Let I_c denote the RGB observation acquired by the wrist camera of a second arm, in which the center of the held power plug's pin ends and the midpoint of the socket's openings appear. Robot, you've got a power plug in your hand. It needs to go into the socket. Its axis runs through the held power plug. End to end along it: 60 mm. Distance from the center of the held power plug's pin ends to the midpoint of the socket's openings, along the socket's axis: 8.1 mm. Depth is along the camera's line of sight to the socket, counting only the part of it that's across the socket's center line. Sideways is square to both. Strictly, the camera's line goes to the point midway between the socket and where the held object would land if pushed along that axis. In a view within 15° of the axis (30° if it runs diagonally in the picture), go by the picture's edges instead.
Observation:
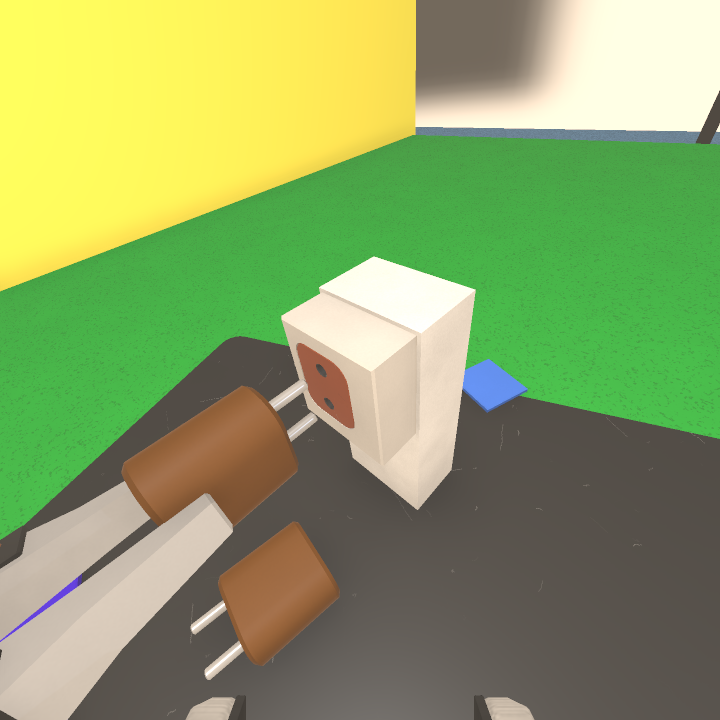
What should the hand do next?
It's lined up and straight, so push it straight in.

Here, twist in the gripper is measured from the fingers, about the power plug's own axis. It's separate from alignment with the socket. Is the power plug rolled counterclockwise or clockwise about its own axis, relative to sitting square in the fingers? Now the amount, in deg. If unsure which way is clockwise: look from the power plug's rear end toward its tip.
21° clockwise
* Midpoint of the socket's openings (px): (325, 387)
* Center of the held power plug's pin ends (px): (310, 400)
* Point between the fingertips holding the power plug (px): (202, 484)
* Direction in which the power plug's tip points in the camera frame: [0.70, -0.52, 0.49]
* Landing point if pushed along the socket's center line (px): (325, 388)
